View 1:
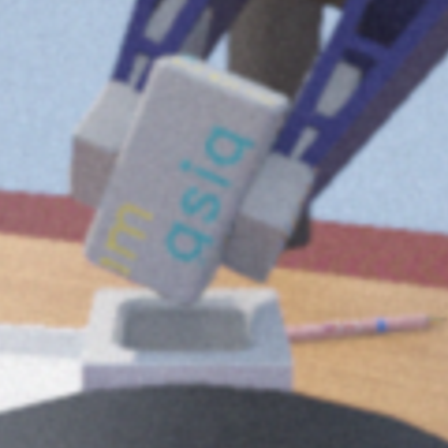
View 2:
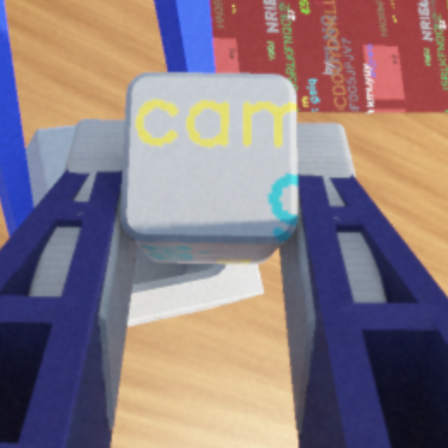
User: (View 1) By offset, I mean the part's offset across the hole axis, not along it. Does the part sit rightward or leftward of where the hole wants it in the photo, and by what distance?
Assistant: Leftward, 6 mm

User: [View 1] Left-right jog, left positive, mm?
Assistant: -6 mm

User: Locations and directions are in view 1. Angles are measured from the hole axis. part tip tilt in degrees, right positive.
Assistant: -22

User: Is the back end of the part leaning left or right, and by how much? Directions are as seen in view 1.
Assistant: Right, 22°

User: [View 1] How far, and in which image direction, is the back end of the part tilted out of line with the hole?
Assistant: 22° to the right

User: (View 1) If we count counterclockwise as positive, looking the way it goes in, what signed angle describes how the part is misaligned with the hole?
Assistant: -14°

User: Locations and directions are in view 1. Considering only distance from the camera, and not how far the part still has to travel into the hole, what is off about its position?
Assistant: It is too far from the camera
